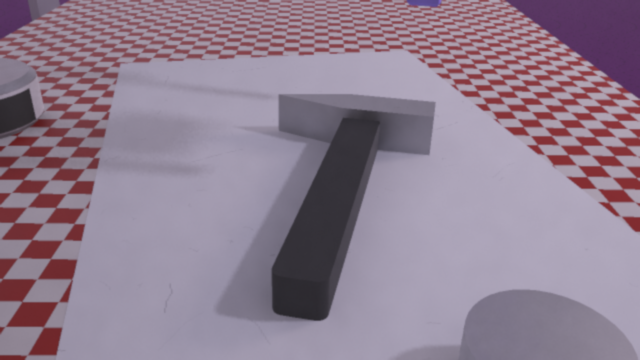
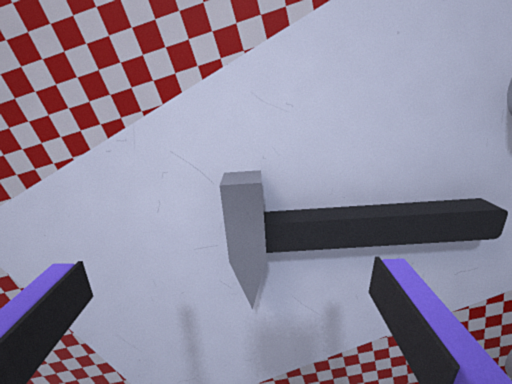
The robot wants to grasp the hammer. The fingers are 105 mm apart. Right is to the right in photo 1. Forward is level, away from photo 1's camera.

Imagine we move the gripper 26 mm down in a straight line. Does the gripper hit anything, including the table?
No.
